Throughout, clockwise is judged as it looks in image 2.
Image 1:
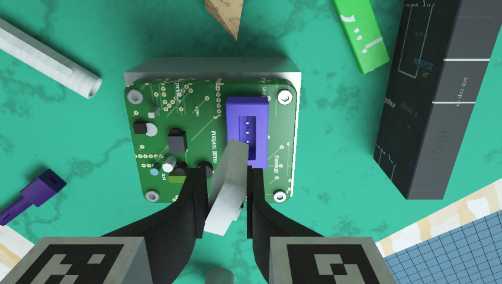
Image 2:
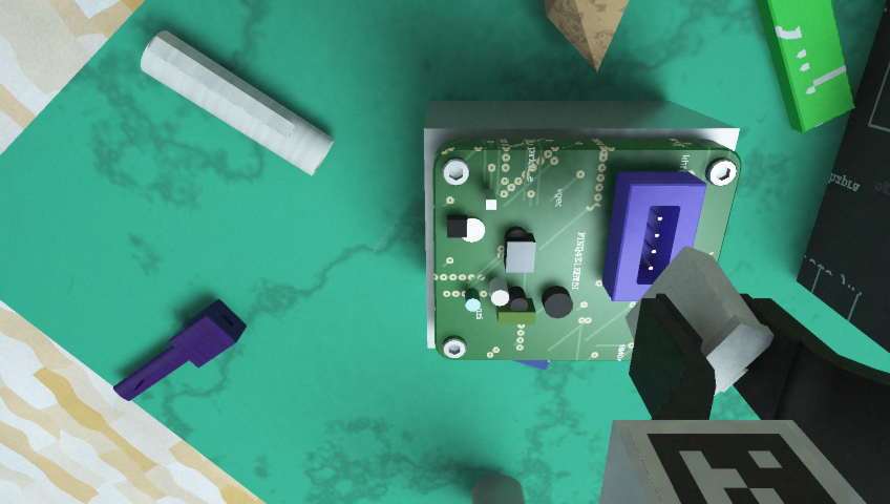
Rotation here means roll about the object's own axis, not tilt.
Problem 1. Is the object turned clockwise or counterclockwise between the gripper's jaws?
clockwise
